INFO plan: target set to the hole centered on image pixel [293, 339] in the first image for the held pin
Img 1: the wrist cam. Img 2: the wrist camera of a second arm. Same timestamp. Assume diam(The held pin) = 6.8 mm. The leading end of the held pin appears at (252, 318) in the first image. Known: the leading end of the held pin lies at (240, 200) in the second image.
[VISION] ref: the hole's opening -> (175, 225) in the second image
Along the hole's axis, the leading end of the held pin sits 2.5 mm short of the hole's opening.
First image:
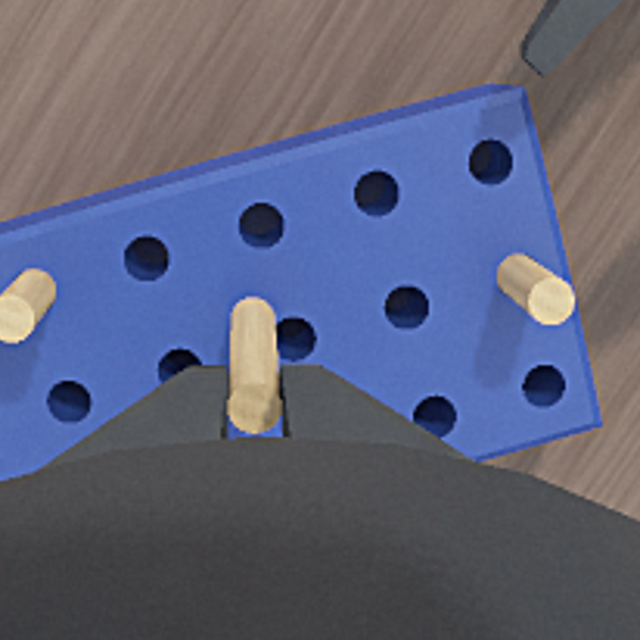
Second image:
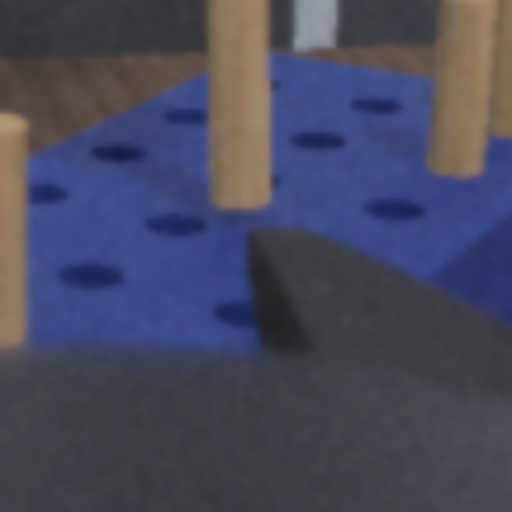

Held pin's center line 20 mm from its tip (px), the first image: (253, 358)
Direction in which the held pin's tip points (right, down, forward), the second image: [0.04, 0.96, 0.29]

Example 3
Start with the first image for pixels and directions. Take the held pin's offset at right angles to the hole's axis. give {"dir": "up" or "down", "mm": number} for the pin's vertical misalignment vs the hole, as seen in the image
{"dir": "up", "mm": 3.8}

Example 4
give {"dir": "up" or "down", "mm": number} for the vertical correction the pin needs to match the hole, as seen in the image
{"dir": "down", "mm": 3.8}
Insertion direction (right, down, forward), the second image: [-0.01, 0.94, 0.35]
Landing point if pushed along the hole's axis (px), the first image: (252, 315)
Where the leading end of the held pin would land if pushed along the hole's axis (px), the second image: (239, 221)
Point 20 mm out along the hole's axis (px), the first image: (299, 368)
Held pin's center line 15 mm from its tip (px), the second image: (238, 71)

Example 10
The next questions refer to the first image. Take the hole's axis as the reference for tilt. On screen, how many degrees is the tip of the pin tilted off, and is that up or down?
5°, up

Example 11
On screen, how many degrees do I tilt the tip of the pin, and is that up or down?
5°, down

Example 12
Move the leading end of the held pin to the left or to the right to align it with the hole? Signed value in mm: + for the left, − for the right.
-6.5

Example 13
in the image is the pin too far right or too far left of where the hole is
too far left

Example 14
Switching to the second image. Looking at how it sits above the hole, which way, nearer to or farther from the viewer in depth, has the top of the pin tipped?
Away from the viewer

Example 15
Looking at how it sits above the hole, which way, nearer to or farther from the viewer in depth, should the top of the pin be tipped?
Toward the viewer
